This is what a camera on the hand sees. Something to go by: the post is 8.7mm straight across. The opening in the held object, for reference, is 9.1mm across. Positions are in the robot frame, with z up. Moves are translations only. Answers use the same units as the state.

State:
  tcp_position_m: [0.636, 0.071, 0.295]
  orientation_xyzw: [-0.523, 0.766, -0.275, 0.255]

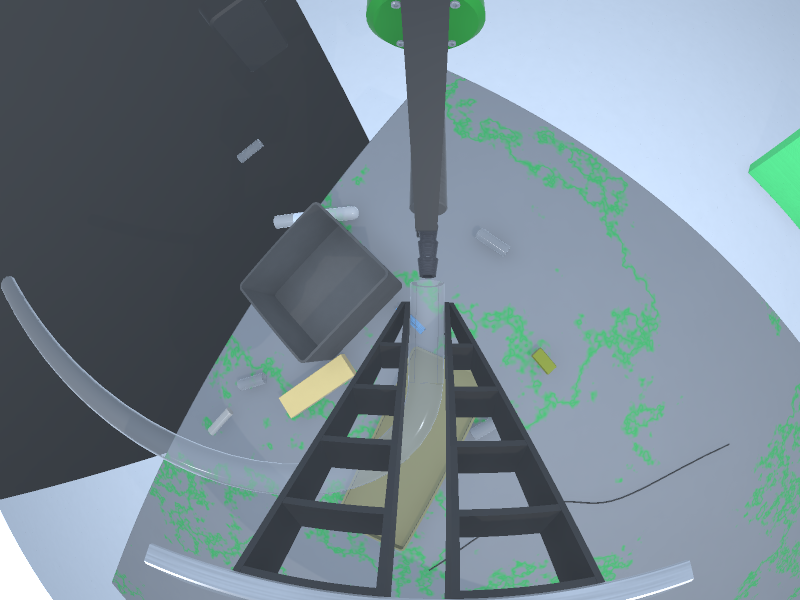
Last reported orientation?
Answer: [-0.523, 0.766, -0.275, 0.255]
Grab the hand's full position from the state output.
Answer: [0.636, 0.071, 0.295]
